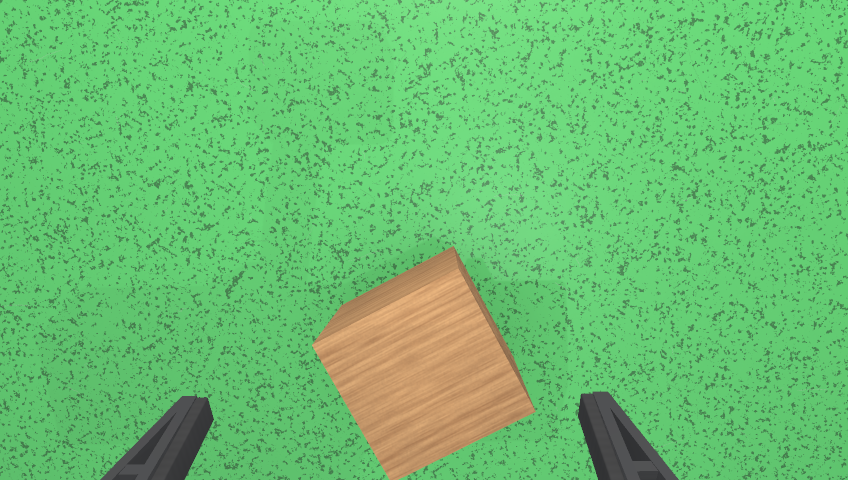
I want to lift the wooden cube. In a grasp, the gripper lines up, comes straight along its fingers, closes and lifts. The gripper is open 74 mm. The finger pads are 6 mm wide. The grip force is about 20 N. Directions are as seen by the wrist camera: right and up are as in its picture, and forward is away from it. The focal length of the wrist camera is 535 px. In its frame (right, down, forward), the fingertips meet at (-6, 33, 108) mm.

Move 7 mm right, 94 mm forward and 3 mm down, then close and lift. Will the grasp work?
Yes
